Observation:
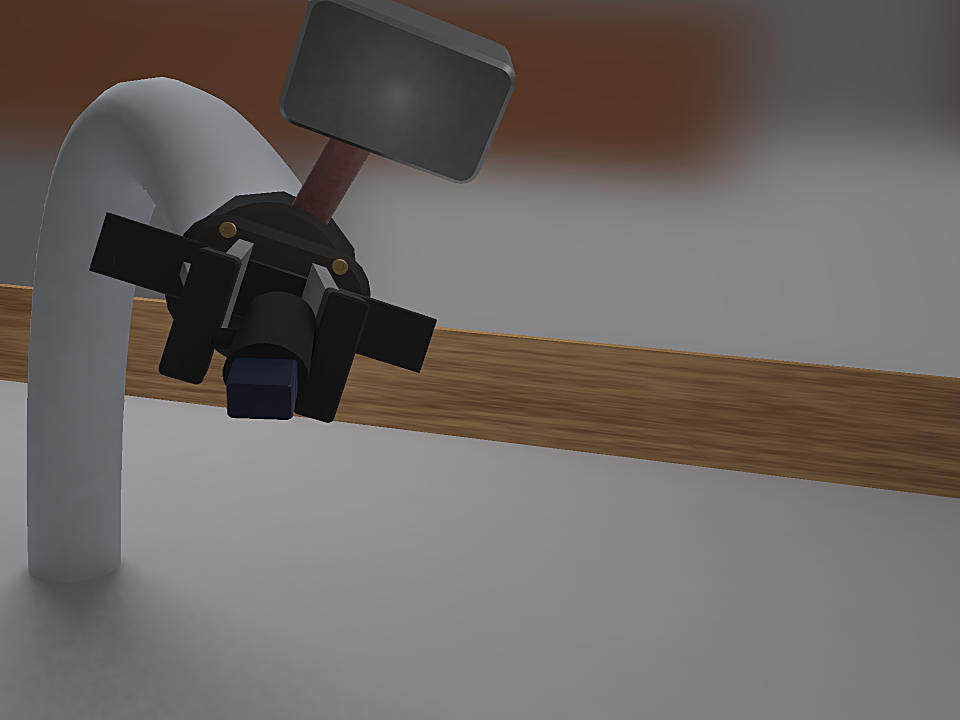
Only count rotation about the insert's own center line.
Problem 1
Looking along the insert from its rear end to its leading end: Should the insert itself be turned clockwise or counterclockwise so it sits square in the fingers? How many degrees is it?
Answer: 17 degrees counterclockwise
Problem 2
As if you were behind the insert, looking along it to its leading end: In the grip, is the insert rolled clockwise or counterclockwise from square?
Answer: clockwise
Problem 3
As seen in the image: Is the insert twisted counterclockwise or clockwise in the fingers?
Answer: counterclockwise
